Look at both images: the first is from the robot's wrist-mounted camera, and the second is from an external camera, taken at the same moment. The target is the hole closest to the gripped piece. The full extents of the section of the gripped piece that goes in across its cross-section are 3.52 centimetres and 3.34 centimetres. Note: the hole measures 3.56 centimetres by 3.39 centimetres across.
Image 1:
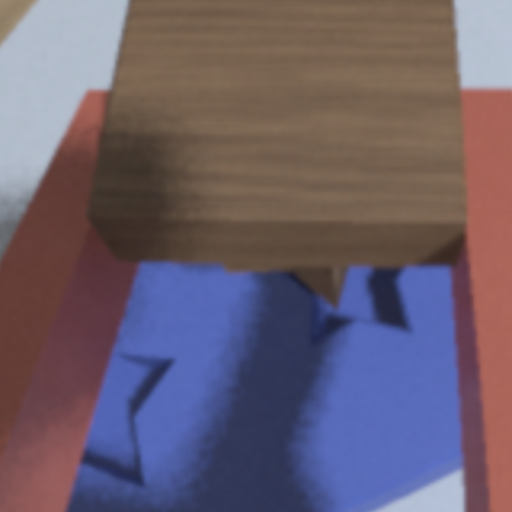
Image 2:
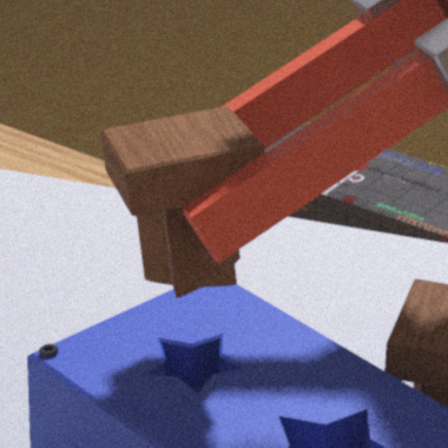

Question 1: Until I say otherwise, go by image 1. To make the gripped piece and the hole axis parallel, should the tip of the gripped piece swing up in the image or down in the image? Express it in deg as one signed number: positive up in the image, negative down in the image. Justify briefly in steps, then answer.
Tip at [310, 224]
50 mm back along its center line: [285, 72]
If it were straight, that would be at [230, 102]
The difference has a component of 26.3 px up in the image
At about 6.4 px/mm, that's 26.3 / 6.4 = 4.1 mm
Its back end leans asin(4.1 / 50) = 5° that way, so its tip points down in the image
So: 5
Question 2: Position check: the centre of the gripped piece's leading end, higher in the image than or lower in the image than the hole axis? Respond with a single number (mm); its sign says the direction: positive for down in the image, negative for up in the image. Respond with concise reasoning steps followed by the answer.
Tip at [310, 224], hole at [349, 273]
Gap along the axis ≈ 35.5 mm
Pushed straight in, it lands at [344, 275]
Its miss has a component of 2.2 px down in the image
Scale that way ≈ 4.21 px/mm
Offset = 2.2 / 4.21 = 0.5 mm
So: 0.5
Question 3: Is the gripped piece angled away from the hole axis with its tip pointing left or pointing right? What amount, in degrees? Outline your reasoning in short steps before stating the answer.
Tip at [310, 224]
50 mm back along its center line: [285, 72]
If it were straight, that would be at [230, 102]
The difference has a component of 53.5 px right
At about 7.11 px/mm, that's 53.5 / 7.11 = 7.5 mm
Its back end leans asin(7.5 / 50) = 9° that way, so its tip points left
So: Left, 9°
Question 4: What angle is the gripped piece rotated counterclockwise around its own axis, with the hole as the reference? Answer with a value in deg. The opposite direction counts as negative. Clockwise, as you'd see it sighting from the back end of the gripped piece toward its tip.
-26
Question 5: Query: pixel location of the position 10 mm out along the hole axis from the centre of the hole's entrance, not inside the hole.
[341, 260]
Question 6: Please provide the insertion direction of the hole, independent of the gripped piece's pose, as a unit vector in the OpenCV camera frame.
[0.24, 0.43, 0.87]
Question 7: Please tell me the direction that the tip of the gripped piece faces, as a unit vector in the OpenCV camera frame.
[0.09, 0.52, 0.85]
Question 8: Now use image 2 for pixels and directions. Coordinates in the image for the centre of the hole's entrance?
[193, 360]
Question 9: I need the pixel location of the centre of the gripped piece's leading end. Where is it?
[197, 277]
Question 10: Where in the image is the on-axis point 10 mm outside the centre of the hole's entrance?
[193, 337]
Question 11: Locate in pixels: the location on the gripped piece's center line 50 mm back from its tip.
[181, 146]
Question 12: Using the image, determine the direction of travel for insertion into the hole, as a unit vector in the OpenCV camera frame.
[-0.07, 0.93, 0.37]
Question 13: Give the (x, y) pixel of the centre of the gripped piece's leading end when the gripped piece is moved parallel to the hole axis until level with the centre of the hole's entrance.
[195, 362]
